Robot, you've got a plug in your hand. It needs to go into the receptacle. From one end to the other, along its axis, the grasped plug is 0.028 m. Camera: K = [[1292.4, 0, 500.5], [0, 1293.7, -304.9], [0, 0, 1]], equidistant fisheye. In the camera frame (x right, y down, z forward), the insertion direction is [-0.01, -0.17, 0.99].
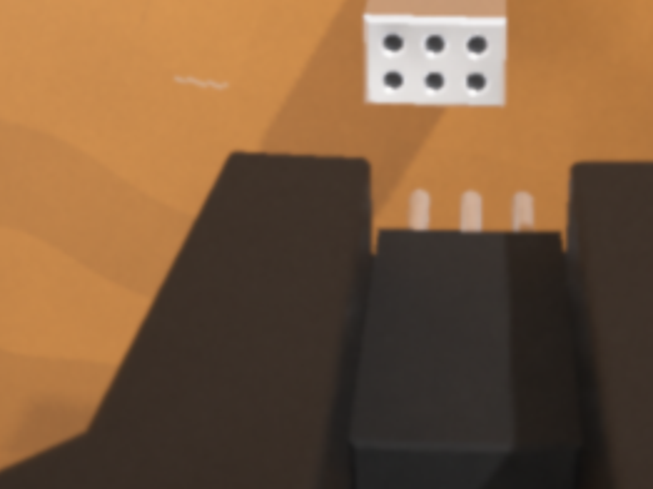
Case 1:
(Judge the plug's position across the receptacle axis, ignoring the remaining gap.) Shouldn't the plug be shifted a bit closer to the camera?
Yes
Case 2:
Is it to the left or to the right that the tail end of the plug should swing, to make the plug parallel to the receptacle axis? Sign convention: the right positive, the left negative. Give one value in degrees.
0
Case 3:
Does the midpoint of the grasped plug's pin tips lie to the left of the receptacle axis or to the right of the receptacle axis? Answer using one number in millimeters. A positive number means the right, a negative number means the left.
3.2
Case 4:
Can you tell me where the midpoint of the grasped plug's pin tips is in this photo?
(470, 220)
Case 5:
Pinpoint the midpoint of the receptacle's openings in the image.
(434, 64)
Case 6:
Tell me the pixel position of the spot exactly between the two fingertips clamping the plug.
(468, 312)
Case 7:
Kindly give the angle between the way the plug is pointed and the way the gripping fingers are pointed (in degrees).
0
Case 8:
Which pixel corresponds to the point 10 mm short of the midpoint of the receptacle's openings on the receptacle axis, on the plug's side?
(430, 120)
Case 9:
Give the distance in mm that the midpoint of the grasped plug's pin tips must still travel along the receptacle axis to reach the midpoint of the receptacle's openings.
21.7 mm
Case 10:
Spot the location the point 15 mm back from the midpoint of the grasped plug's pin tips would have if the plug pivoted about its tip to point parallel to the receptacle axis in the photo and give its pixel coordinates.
(468, 353)
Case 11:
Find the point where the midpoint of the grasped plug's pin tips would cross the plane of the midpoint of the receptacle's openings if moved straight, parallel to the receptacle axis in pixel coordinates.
(472, 82)
